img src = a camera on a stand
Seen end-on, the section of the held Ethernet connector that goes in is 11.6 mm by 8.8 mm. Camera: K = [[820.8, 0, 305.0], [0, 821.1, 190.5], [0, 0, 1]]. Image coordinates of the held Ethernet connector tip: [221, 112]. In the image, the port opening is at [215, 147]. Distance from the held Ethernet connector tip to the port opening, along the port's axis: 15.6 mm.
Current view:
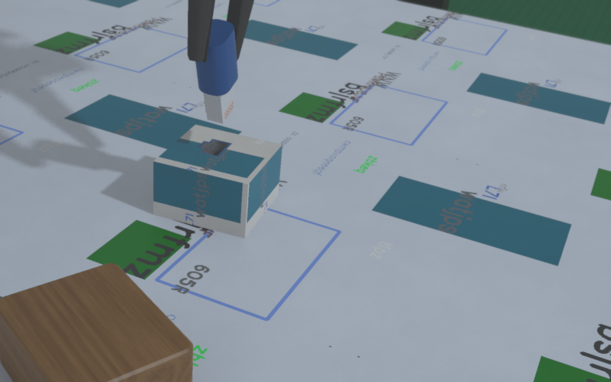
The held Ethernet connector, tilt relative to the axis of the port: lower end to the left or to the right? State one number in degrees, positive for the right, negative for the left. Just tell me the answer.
6
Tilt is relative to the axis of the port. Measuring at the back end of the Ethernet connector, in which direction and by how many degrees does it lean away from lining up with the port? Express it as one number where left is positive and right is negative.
+6°
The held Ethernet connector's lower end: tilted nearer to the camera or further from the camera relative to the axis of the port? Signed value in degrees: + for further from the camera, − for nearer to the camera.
18
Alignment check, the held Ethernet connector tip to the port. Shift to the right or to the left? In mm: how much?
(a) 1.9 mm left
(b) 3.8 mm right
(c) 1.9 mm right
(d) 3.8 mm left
a
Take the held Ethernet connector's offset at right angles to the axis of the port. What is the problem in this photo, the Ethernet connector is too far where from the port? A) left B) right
B
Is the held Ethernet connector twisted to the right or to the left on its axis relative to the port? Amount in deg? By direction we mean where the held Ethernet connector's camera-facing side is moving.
left, 2°
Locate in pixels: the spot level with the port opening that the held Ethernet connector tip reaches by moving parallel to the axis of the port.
[220, 148]
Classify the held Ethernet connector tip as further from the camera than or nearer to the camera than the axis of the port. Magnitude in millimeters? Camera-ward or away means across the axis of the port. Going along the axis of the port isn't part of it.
nearer, 0.8 mm
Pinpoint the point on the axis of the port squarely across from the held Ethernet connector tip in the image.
[216, 111]
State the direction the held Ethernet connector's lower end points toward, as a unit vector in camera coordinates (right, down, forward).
[0.00, 0.68, 0.74]
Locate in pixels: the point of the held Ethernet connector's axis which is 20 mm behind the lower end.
[217, 71]
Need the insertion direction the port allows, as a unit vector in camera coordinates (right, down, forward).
[-0.09, 0.87, 0.49]
